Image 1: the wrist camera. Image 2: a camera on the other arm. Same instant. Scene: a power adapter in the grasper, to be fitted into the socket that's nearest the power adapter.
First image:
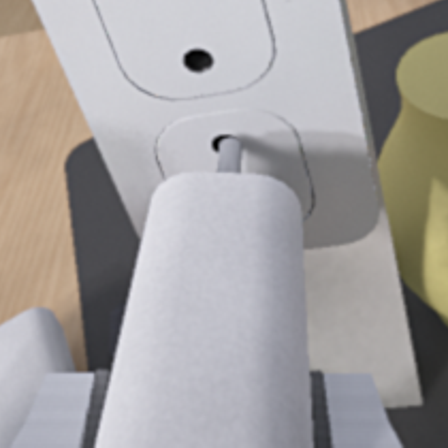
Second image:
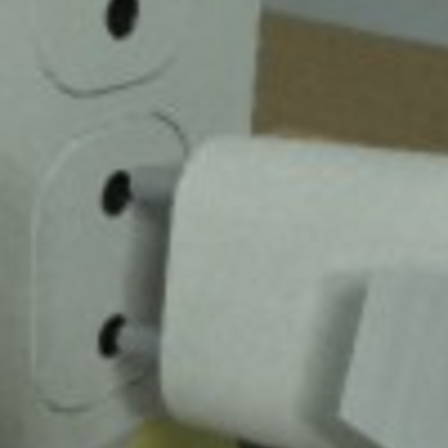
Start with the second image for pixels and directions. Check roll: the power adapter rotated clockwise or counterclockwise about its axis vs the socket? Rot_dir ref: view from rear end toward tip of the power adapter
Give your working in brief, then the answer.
Across its tip, its midline runs from (124, 353) to (139, 165)
Matched to the socket, that would run from (138, 349) to (125, 167)
So it's rolled about 13° clockwise
Answer: Clockwise
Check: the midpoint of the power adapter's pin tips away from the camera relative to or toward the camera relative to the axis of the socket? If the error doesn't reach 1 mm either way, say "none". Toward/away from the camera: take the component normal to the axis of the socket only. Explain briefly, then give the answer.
The second image: tip at (132, 260), socket at (115, 266)
The first image: tip at (231, 184), socket at (236, 177)
Let g be the gap along the axis, d the offset away from the second image's camera, and s the offset downward in the second image
s ≈ -1.4 mm
In the second image it looks 1.7 mm out along the axis: 0.8 g + 0.6 d = 1.7
In the first image it looks -1.0 mm across the axis (right is positive): 0.97 d - 0.23 s = -1.0
Solving: g = 3.1 mm, d = -1.4 mm
Answer: Toward
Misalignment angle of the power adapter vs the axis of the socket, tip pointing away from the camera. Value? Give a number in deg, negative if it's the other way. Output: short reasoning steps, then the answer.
If it were straight, the power adapter would be seen about 54° from end-on
It's seen about 51° from end-on
Its rear end leans 54 - 51 = 3° toward the camera, so its tip points away from the camera
Answer: 3
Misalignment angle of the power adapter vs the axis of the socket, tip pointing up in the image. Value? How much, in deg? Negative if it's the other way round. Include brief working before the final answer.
Tip at (132, 260)
30 mm back along its center line: (343, 300)
If it were straight, that would be at (340, 334)
The difference has a component of 33.2 px up in the image
At about 9.2 px/mm, that's 33.2 / 9.2 = 3.6 mm
Its rear end leans asin(3.6 / 30) = 7° that way, so its tip points down in the image
Answer: -7
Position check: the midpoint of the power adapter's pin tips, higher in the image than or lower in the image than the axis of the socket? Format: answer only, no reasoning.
Higher
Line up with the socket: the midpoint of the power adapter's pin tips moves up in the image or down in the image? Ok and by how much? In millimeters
1.4 mm down
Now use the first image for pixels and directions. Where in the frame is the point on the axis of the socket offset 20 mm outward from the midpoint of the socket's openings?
(233, 266)
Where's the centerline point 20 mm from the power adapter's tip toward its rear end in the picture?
(224, 265)
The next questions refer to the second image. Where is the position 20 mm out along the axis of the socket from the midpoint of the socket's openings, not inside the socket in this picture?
(245, 313)
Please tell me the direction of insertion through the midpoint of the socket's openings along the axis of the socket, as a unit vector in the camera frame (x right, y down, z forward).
[-0.78, -0.31, 0.54]
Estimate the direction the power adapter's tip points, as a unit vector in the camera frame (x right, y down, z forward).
[-0.78, -0.18, 0.59]
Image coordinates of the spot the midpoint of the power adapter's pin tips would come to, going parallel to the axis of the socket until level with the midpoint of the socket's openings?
(112, 253)
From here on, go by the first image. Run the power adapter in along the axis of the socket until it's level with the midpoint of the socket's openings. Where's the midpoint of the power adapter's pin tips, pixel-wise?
(231, 171)
